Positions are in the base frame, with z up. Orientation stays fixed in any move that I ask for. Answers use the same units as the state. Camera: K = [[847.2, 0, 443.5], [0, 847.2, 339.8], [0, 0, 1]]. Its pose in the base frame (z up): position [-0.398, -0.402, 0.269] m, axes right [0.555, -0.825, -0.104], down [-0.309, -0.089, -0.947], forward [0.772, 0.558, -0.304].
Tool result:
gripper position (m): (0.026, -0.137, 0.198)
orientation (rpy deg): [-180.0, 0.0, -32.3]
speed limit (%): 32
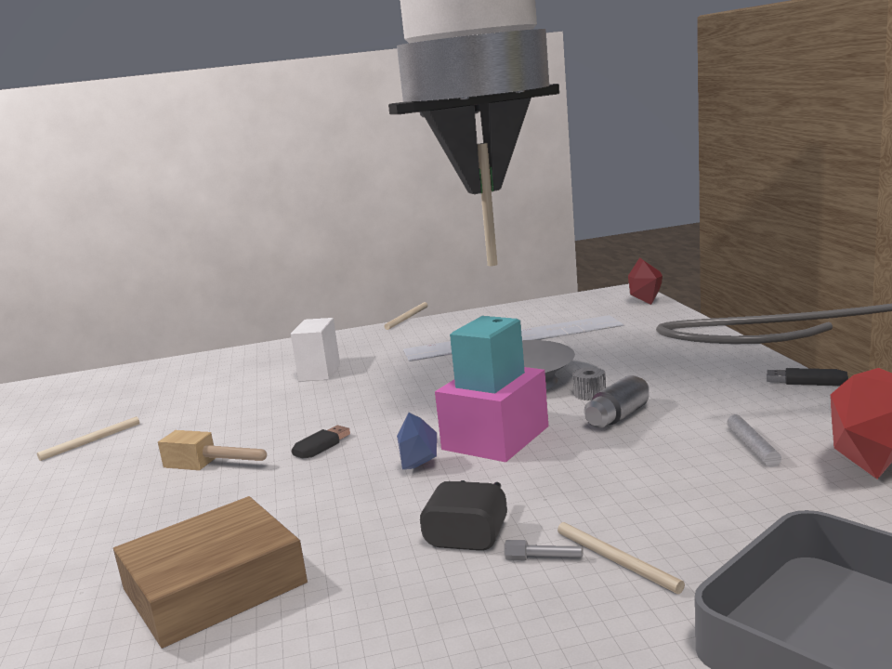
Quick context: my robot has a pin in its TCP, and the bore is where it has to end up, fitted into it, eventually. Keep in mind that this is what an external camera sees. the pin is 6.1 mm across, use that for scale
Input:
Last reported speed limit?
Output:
32%
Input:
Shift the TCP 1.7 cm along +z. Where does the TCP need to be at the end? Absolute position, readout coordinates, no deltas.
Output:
(0.026, -0.137, 0.215)
